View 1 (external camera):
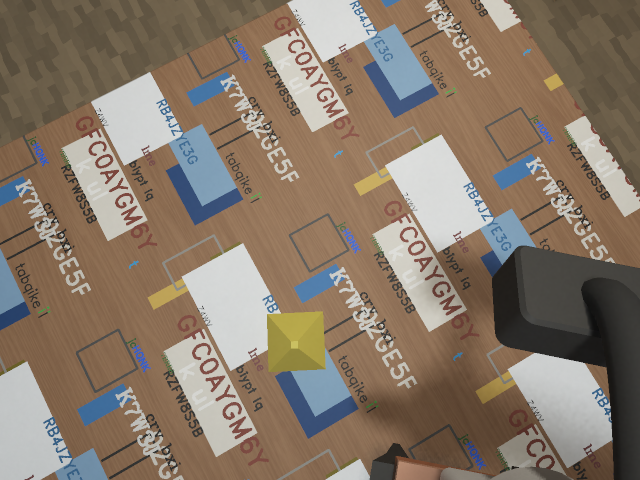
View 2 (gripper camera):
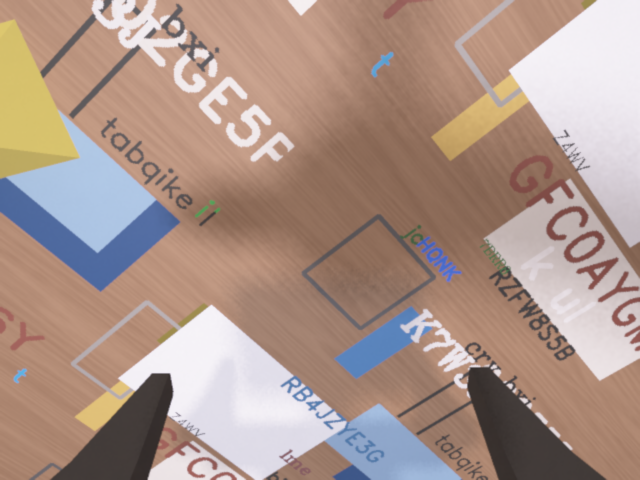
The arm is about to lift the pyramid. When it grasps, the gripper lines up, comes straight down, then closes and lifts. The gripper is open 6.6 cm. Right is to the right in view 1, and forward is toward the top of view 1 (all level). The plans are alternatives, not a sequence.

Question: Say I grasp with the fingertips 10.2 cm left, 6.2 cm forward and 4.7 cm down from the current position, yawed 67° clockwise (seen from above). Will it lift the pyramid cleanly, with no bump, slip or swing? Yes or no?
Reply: No

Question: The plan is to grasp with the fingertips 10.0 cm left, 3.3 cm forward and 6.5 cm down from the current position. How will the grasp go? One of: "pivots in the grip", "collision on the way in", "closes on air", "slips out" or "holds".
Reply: closes on air

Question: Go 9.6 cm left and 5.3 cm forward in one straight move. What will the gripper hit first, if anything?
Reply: Nothing

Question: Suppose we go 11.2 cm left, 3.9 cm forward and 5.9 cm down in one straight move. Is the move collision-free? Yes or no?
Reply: Yes
